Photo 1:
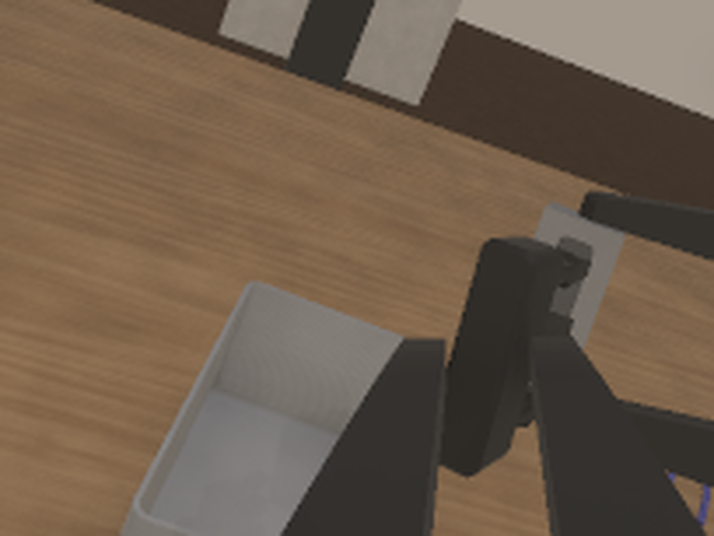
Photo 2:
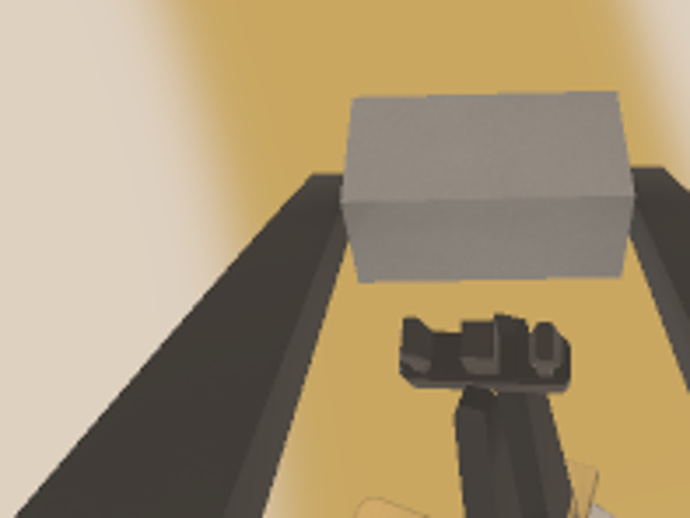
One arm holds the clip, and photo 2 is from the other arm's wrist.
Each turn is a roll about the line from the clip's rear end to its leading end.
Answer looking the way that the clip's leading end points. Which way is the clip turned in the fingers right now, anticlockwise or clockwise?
clockwise
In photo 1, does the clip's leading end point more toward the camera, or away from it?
away
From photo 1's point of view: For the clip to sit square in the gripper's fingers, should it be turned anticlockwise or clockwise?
anticlockwise
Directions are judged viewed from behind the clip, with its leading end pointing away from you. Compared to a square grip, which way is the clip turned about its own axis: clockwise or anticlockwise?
clockwise
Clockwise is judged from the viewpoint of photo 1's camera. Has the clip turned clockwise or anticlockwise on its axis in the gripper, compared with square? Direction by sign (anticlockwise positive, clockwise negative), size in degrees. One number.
-19
